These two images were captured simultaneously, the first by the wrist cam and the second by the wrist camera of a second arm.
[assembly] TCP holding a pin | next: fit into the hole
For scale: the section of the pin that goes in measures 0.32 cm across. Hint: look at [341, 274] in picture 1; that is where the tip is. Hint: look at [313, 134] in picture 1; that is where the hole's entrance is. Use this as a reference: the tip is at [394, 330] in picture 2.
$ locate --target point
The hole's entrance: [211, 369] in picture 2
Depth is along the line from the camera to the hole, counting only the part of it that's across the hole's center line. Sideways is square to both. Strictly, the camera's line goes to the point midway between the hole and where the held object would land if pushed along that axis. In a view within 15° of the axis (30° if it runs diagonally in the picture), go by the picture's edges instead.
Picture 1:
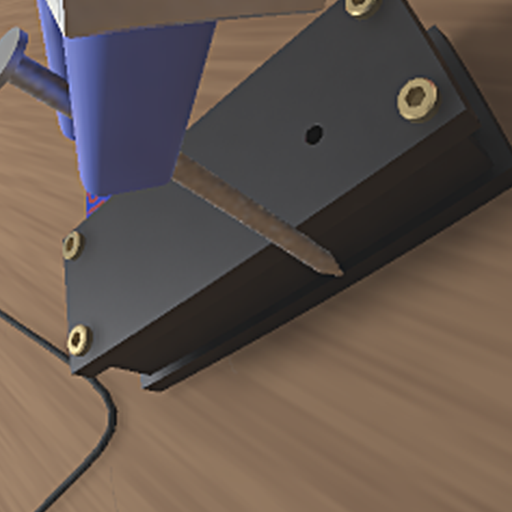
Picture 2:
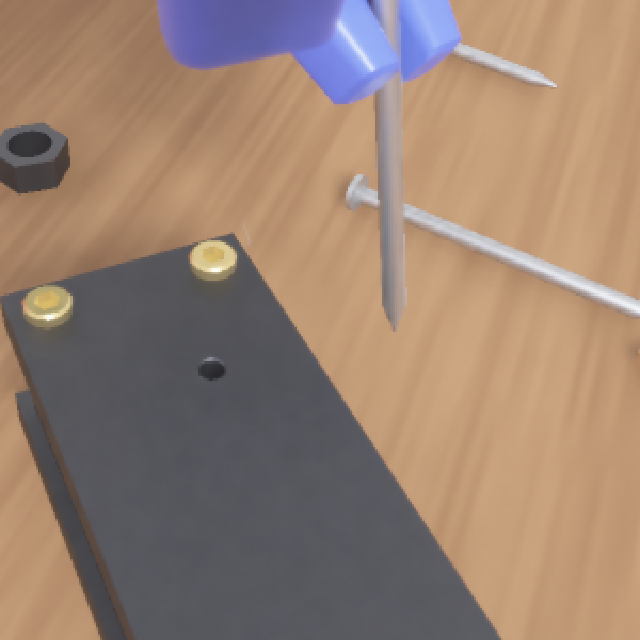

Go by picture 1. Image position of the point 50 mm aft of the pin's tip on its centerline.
[65, 97]
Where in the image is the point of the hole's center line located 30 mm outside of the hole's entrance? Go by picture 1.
[179, 50]
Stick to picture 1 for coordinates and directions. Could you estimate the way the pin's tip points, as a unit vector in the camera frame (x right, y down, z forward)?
[0.76, 0.36, 0.54]
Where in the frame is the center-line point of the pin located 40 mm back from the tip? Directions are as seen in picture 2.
[387, 78]
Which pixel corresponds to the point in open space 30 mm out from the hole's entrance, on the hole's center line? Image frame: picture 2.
[209, 189]
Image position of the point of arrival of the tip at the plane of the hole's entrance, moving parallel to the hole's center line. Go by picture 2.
[394, 331]
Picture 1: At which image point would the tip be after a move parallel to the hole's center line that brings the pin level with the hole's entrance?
[342, 274]
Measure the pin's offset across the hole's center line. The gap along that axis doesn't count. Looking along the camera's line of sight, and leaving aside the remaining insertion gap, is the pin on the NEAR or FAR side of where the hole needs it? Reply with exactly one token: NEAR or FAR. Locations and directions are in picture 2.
FAR
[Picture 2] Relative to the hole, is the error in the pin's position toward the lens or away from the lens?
Away from the lens
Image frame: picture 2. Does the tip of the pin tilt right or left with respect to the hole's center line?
Right
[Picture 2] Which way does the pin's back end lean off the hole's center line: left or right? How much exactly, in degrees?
Left, 6 deg
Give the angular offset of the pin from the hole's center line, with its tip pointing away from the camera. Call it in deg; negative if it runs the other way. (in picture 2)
-1
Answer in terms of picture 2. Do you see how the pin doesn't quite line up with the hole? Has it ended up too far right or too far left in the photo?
It's ended up too far right.
